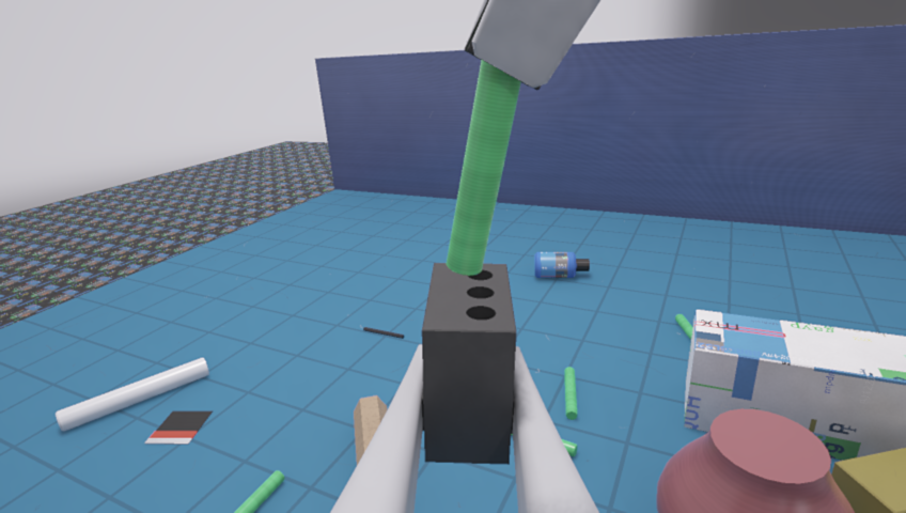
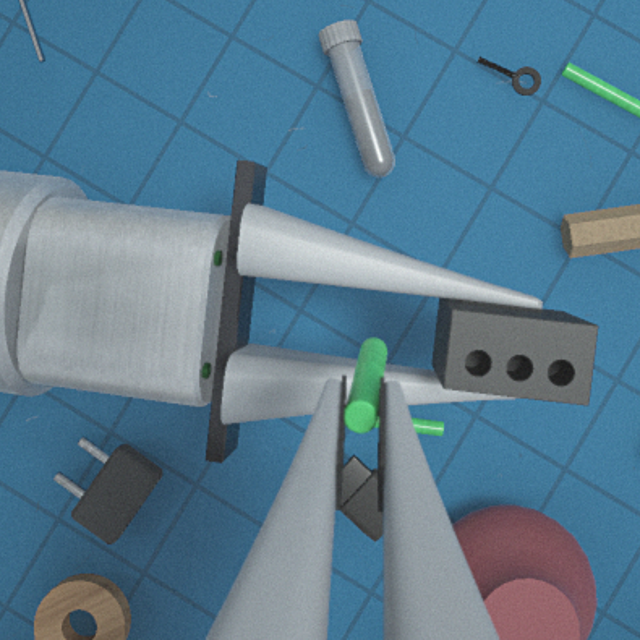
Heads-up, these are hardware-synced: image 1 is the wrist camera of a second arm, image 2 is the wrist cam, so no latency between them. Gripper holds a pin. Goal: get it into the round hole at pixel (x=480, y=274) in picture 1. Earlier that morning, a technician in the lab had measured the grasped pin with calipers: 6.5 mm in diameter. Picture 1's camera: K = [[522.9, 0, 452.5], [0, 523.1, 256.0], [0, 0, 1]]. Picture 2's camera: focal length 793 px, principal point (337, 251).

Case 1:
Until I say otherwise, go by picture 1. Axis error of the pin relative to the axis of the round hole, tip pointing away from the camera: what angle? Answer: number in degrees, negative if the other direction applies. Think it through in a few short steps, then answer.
If it were straight, the pin would be seen about 66° from end-on
It's seen about 64° from end-on
Its rear end leans 66 - 64 = 2° nearer to the camera, so its tip points further from the camera
Answer: 2
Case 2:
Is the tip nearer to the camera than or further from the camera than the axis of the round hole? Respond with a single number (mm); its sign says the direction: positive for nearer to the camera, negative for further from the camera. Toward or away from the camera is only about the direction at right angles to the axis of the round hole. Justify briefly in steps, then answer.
Picture 1: tip at (463, 267), round hole at (480, 274)
Picture 2: tip at (373, 350), round hole at (561, 372)
Let g be the gap along the axis, d the offset away from picture 1's camera, and s the offset to the right in picture 1
s ≈ -3.6 mm
In picture 1 it looks 1.2 mm out along the axis: 0.91 g + 0.42 d + 0.01 s = 1.2
In picture 2 it looks -38.0 mm out along the axis: 0.29 g + 0.83 d + 0.47 s = -38.0
Solving: g = 25.7 mm, d = -52.7 mm
Answer: 52.7
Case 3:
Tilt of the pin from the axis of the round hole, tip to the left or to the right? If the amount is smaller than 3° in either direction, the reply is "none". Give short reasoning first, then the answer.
Tip at (463, 267)
30 mm back along its center line: (496, 96)
If it were straight, that would be at (465, 93)
The difference has a component of 30.8 px to the right
At about 6.42 px/mm, that's 30.8 / 6.42 = 4.8 mm
Its rear end leans asin(4.8 / 30) = 9° that way, so its tip points to the left
Answer: left
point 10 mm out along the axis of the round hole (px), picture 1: (480, 242)
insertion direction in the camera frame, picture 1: [0.00, 0.92, 0.38]
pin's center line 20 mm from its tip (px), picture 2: (368, 377)
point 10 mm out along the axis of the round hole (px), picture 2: (570, 379)
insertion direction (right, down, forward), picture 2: [0.04, -0.03, 1.00]
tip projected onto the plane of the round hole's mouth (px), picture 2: (373, 336)
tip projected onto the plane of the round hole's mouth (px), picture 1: (462, 384)
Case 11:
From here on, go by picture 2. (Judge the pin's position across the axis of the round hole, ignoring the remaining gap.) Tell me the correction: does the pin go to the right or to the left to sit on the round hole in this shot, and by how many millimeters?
To the right, 51.5 millimeters
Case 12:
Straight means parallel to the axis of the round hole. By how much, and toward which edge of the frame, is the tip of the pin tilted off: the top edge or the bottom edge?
9° toward the top edge
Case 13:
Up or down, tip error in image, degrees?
Up 9°
